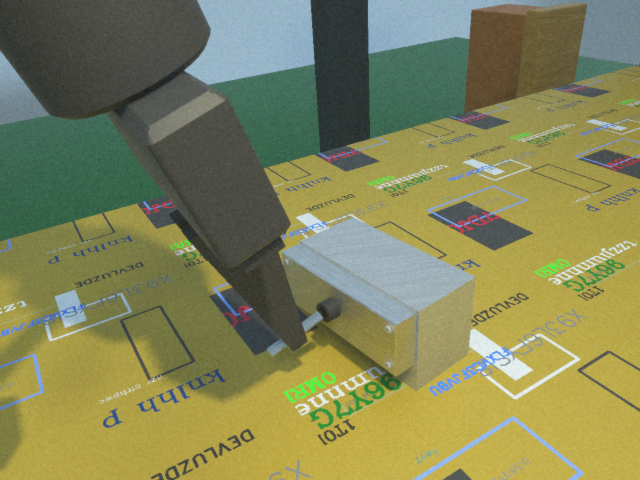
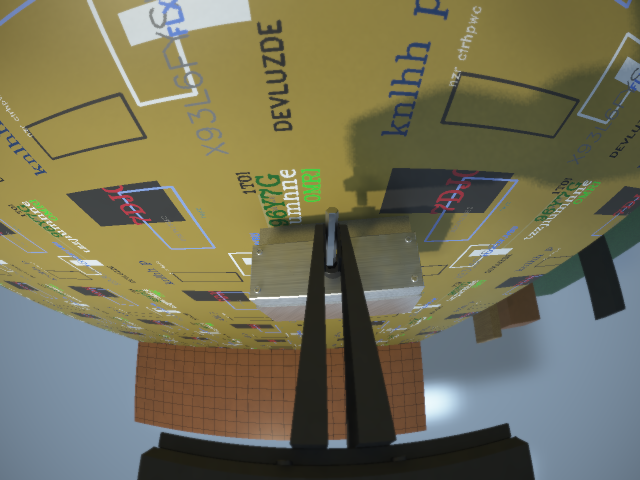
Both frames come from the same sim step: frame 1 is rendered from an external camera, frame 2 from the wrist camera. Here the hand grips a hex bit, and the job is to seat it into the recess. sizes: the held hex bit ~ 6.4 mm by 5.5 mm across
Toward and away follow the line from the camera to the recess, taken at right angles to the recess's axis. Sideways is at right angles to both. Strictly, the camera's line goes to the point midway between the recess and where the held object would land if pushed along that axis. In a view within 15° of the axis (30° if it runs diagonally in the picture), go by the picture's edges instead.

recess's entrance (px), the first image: x=322, y=313
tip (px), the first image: x=320, y=314
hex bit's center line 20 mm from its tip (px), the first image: x=293, y=335
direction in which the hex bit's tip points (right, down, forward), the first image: [0.80, -0.56, 0.22]
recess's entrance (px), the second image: x=331, y=263
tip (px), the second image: x=329, y=262
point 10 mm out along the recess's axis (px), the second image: x=329, y=256
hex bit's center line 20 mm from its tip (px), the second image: x=330, y=236
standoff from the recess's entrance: 2.3 mm
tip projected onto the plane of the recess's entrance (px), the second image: x=330, y=263
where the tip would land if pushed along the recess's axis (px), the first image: x=323, y=313
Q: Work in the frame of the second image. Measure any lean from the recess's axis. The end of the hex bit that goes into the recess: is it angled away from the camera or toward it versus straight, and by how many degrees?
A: Toward the camera, 18°
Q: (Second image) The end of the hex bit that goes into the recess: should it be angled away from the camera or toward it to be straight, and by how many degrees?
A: Away from the camera, 18°
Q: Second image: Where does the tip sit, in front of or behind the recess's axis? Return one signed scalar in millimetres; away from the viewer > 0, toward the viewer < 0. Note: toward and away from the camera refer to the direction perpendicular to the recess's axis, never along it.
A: -0.1
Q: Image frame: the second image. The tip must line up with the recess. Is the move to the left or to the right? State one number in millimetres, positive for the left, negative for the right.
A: -0.9
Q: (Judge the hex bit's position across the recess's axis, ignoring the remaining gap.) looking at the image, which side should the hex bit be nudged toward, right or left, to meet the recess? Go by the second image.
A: right
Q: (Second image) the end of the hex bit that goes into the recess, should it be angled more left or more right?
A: right
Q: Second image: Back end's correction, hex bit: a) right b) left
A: b
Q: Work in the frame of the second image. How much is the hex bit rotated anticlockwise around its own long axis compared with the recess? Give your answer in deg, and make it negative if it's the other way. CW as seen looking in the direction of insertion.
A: 0
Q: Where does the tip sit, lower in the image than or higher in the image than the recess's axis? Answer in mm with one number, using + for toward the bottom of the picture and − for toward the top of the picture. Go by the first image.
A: 0.4
